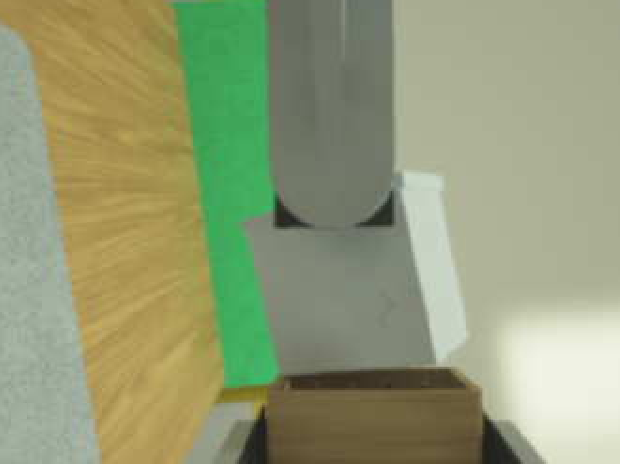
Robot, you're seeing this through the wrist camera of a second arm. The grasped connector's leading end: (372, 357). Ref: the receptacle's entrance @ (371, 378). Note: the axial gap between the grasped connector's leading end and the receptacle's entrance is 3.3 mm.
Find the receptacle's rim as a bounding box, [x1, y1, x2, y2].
[278, 369, 471, 389]
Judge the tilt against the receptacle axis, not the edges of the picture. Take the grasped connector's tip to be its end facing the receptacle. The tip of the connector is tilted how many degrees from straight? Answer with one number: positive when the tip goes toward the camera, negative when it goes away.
-3°
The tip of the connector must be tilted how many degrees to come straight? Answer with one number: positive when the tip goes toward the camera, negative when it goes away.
+3°
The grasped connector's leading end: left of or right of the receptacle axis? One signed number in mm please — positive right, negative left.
0.2
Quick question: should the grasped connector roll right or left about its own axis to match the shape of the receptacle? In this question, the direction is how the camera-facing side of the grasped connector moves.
right
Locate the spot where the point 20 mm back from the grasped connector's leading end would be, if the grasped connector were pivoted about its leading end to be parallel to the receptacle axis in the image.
(373, 231)
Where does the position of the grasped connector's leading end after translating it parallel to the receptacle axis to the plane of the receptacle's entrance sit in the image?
(372, 378)
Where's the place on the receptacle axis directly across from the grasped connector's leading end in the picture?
(371, 357)
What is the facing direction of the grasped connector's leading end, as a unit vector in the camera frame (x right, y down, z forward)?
[0.21, 0.98, 0.05]
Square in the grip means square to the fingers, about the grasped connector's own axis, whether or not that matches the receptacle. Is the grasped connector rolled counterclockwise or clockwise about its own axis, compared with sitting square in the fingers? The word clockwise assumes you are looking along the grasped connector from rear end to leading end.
clockwise
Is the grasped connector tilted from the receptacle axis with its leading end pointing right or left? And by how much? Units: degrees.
right, 12°
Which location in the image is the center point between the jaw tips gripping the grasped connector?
(339, 236)
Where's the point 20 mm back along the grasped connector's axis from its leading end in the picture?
(346, 233)
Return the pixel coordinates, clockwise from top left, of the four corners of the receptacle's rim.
(290, 369), (448, 369), (471, 389), (278, 389)
